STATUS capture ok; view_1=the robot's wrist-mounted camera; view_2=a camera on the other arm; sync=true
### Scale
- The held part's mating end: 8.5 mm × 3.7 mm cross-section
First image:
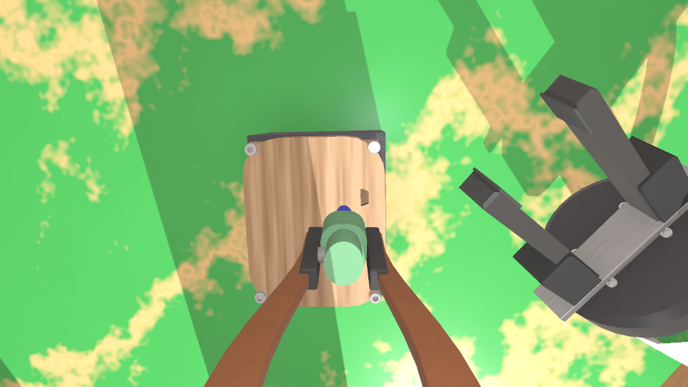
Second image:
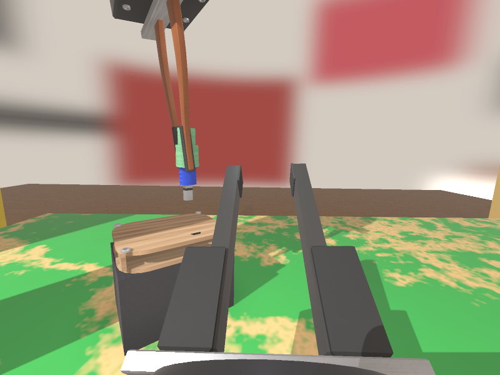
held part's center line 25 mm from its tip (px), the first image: [343, 230]
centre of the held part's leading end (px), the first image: [343, 214]
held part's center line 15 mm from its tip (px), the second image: [188, 183]
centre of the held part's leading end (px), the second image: [188, 199]
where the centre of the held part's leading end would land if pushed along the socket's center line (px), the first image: [346, 202]
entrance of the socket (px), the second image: [196, 233]
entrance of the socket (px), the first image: [364, 197]

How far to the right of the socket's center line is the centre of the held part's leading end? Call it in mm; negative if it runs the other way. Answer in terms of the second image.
-5.5

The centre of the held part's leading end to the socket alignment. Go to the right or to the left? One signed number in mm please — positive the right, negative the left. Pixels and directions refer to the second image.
5.5
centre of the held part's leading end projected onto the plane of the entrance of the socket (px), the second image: [189, 230]
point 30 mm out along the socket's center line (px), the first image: [364, 209]

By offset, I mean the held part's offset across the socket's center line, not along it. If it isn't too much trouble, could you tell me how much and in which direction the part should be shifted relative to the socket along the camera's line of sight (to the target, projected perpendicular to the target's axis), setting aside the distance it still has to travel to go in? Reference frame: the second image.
7.9 mm toward the camera

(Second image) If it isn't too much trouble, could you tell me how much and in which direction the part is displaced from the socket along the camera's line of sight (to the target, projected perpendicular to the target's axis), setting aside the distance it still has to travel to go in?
7.9 mm away from the camera
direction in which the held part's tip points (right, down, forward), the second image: [-0.02, 0.98, 0.22]

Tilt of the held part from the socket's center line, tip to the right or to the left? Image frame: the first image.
left

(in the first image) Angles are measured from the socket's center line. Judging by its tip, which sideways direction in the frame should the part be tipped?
Right
